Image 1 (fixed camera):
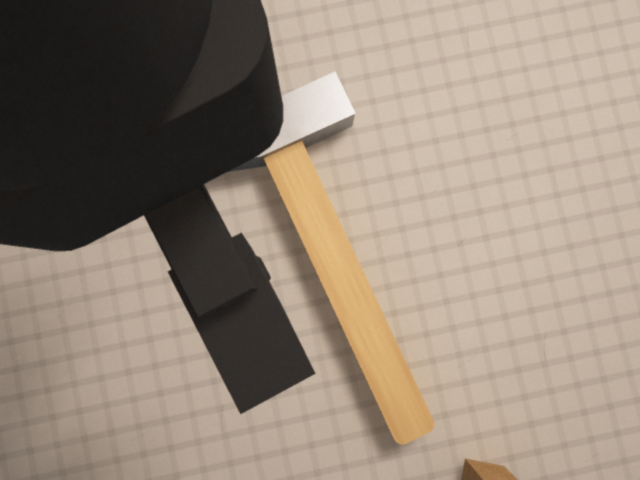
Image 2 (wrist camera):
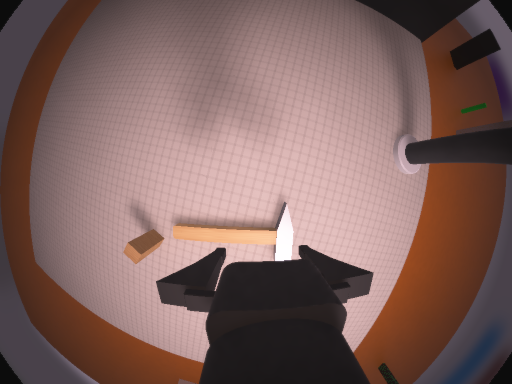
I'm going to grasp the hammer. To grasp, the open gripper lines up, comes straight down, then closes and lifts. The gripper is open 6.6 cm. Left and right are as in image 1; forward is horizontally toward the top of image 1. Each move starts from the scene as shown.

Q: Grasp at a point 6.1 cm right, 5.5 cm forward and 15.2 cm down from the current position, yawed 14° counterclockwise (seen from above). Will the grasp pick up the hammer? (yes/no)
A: no

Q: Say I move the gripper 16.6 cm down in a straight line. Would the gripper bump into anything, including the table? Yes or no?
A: Yes

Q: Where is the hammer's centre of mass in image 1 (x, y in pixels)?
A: (286, 145)

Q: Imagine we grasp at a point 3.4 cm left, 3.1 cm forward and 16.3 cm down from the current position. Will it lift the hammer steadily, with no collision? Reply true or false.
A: false

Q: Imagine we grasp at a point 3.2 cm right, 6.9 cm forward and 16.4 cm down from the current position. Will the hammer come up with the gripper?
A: Yes.
